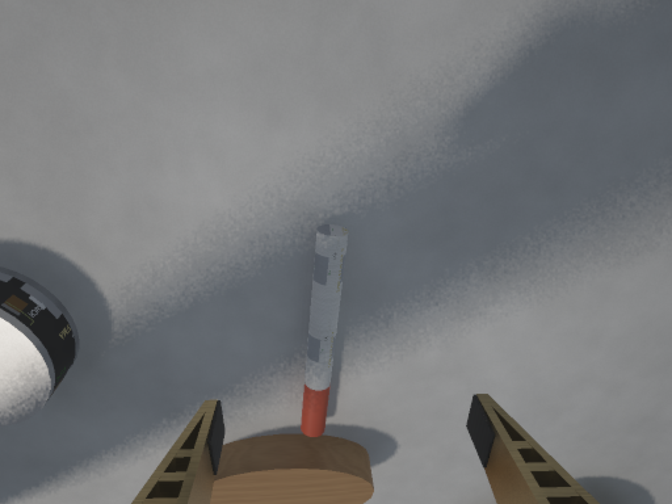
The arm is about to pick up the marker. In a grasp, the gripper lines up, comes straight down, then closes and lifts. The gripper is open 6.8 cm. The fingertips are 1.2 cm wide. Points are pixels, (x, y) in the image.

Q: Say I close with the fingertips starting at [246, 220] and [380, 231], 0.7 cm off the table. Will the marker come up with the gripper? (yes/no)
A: yes
